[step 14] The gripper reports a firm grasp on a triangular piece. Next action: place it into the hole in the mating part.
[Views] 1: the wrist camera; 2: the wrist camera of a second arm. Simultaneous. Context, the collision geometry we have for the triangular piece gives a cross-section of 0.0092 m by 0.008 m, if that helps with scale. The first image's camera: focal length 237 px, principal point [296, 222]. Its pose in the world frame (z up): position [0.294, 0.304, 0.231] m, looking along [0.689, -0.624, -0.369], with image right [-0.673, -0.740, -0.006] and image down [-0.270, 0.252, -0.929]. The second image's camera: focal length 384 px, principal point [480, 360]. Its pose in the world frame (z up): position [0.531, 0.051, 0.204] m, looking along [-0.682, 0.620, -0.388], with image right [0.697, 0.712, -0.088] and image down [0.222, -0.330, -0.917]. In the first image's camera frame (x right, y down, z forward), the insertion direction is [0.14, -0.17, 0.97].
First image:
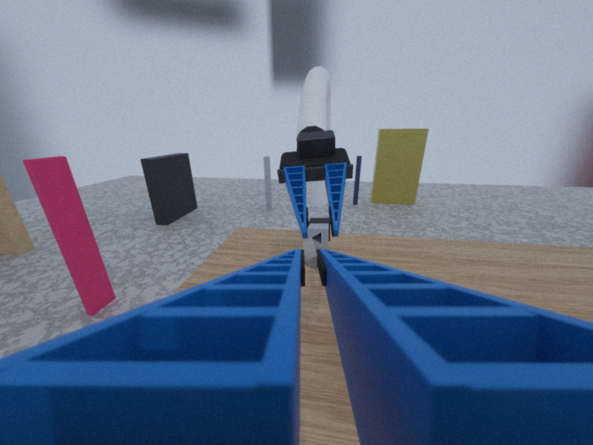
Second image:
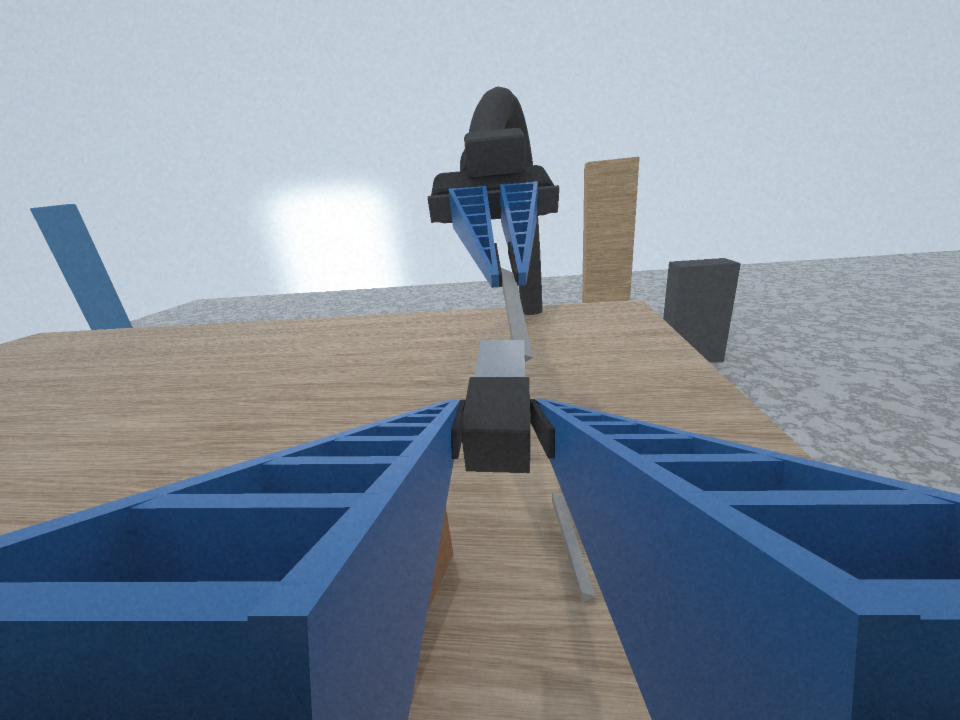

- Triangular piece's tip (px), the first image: [308, 242]
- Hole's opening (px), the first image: [317, 238]
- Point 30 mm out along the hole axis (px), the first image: [315, 247]
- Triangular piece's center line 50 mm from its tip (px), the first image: [310, 253]
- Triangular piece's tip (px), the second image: [521, 358]
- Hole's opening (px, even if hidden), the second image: [502, 356]
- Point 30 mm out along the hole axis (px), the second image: [505, 322]
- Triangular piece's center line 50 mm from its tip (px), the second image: [510, 299]
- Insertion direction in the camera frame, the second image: [-0.09, 0.57, -0.82]
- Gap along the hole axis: 3 mm
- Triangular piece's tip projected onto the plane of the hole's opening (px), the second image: [521, 362]
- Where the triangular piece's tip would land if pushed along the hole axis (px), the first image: [308, 241]

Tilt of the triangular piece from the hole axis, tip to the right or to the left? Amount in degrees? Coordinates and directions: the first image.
Left, 6.8°

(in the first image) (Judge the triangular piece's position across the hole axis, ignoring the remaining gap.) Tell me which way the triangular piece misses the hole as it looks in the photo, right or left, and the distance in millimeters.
Left, 8 millimeters

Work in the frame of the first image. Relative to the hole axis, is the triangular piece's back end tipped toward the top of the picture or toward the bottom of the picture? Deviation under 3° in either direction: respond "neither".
Up

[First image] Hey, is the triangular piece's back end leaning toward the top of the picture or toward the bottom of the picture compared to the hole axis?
Up

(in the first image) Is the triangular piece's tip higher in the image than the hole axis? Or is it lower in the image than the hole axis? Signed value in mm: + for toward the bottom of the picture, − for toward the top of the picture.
3

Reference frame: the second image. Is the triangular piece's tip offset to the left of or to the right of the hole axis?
Right

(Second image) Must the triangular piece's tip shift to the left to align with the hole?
Yes
